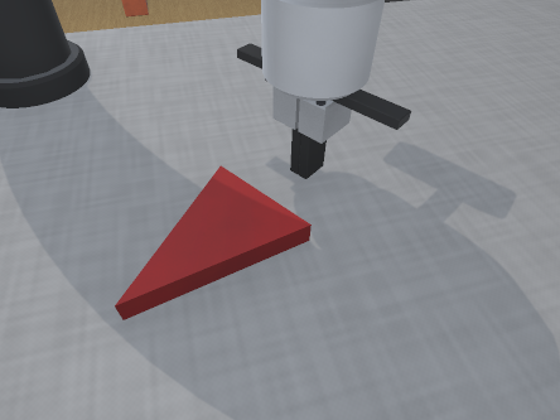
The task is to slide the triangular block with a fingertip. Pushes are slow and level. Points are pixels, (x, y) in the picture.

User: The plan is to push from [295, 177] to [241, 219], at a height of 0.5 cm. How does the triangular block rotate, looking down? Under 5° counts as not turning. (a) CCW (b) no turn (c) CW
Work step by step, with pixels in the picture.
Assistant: In the picture, it goes mostly left.
The center of mass is at [222, 232].
The push's line passes through the center of mass.
Pushing left, through the center of mass, slides it with almost no turn.
Answer: b
